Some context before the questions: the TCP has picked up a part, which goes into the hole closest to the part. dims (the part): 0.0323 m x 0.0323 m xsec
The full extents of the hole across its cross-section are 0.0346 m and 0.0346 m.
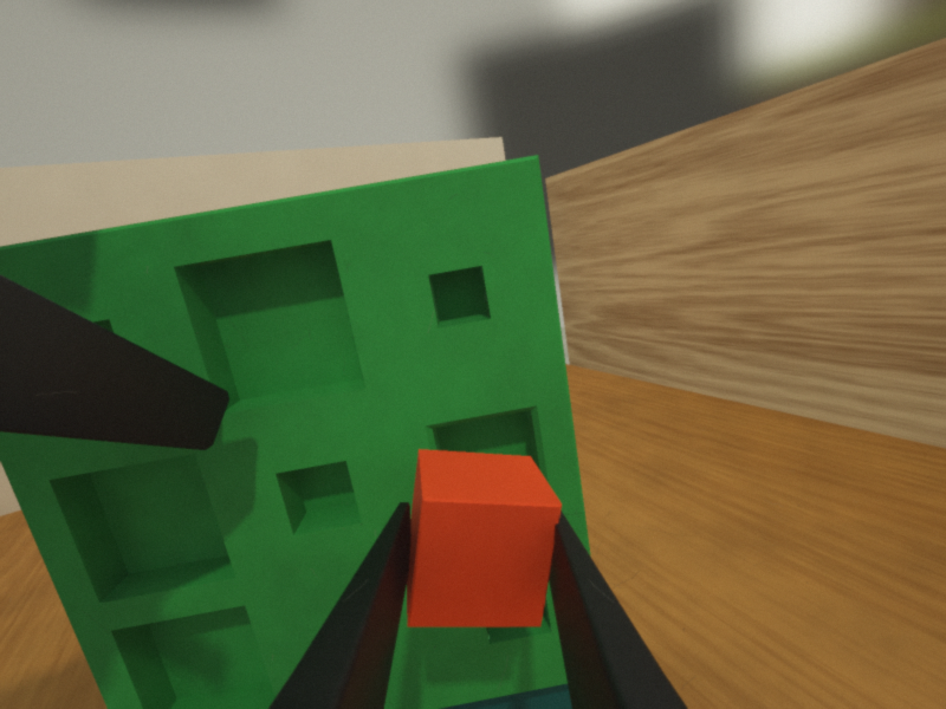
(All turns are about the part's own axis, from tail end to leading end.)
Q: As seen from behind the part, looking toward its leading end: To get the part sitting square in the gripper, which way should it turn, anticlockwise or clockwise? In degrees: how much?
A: 8° anticlockwise
